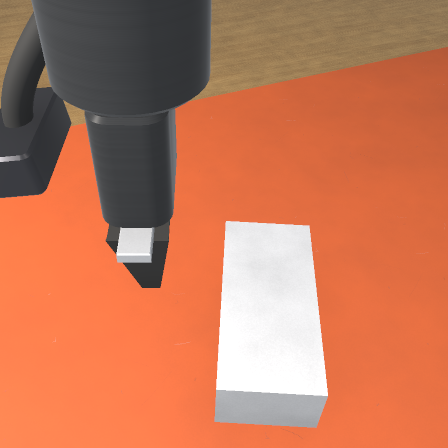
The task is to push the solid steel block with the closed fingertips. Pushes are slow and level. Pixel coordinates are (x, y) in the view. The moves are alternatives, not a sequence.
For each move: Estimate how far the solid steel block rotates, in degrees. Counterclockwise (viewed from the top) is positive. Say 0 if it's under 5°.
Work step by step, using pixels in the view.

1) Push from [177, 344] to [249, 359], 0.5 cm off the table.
Center of mass: [266, 314]
Looking along the push, its line passes 2.4 cm right of the center of mass.
Pushing on the right turns it counterclockwise.
Answer: 17

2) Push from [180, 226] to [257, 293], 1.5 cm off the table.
Center of mass: [266, 314]
Looking along the push, its line passes 0.8 cm left of the center of mass.
Pushing on the left turns it clockwise.
Answer: -17
